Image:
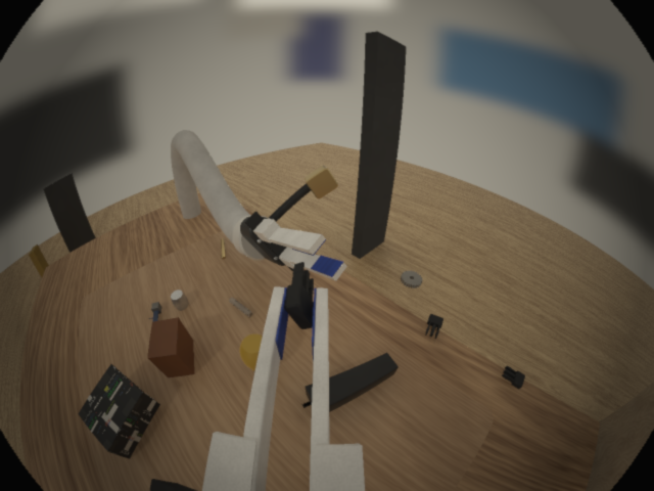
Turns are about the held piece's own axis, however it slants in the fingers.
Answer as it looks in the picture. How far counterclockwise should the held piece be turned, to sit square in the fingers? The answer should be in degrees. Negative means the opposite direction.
-21.5
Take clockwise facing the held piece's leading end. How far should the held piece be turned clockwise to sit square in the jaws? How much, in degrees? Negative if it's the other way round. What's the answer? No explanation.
-21.5
